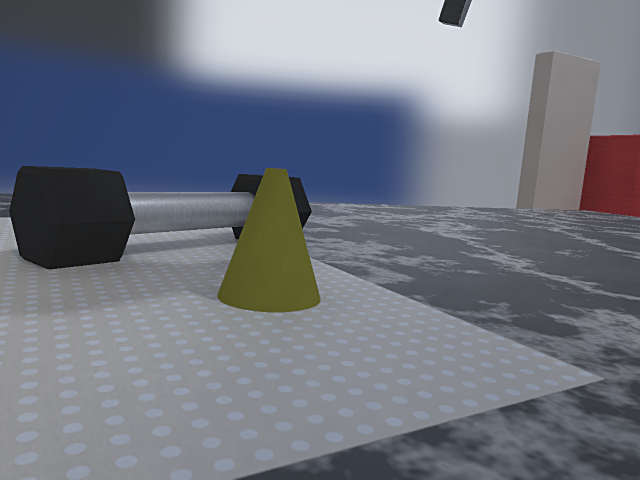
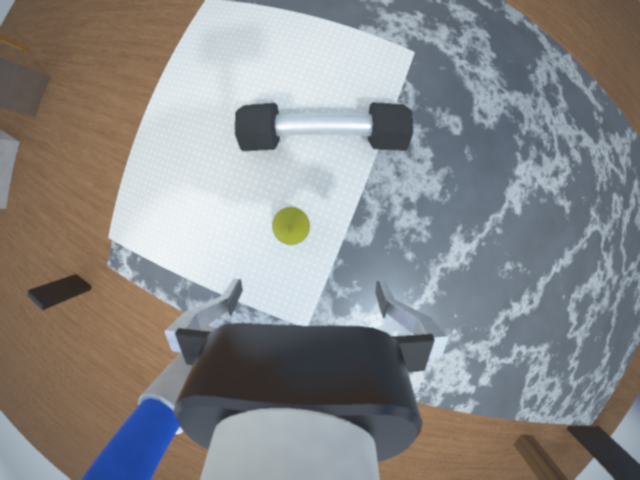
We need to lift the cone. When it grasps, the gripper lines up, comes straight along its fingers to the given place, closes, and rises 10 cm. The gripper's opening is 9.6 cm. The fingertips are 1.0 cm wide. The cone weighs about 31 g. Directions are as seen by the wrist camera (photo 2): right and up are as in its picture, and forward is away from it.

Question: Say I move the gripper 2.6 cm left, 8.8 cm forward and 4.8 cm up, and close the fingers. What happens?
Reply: It's held firmly, and lifts cleanly.

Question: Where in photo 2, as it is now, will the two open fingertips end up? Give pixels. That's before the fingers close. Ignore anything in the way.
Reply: (240, 225) and (333, 225)
